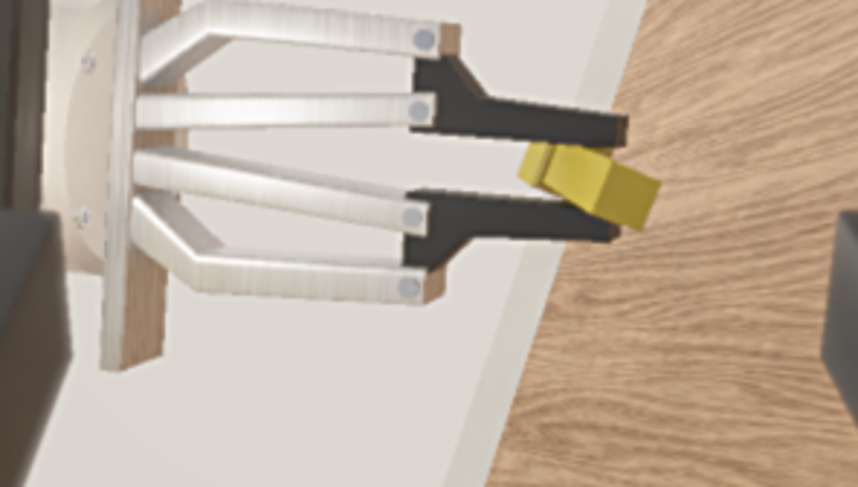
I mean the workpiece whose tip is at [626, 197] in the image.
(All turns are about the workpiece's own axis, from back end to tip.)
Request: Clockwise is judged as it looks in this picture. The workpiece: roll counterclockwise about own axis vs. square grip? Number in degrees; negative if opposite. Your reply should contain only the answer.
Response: -18
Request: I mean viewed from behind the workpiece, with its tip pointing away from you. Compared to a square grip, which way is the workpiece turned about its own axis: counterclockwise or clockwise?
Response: Counterclockwise
